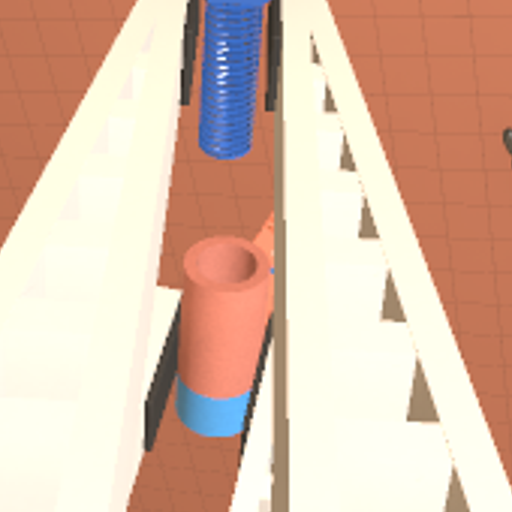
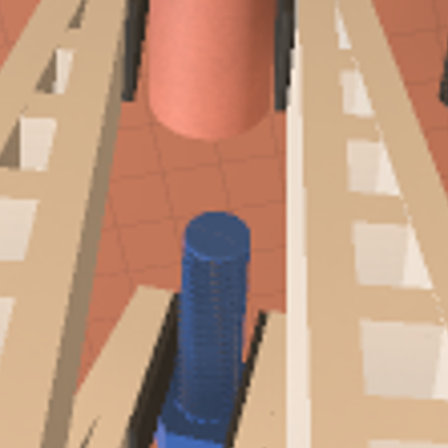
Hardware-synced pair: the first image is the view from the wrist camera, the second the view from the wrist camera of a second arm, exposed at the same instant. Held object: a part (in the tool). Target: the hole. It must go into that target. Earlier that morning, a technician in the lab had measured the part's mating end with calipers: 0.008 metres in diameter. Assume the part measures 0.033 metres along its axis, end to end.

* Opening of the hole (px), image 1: (227, 263)
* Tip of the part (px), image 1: (224, 144)
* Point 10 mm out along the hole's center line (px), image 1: (231, 207)
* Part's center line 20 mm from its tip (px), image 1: (233, 24)
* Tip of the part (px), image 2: (217, 233)
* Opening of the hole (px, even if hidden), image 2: (210, 95)
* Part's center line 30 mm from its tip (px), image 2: (205, 416)
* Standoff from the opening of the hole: 21 mm
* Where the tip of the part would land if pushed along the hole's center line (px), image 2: (224, 98)
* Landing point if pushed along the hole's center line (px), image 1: (216, 263)
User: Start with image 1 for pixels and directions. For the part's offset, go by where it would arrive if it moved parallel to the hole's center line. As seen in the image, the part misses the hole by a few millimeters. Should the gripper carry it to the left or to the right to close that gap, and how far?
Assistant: To the right, 2 mm
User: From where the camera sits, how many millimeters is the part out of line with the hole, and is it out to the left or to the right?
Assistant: 2 mm, to the left
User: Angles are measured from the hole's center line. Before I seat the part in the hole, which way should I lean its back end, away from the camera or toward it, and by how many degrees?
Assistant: Away from the camera, by 4 degrees.
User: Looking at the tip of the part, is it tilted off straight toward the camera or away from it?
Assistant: Away
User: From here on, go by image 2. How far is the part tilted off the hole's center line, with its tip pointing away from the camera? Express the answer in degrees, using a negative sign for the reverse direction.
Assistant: 4
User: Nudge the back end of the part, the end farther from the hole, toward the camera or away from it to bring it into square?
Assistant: Away from it
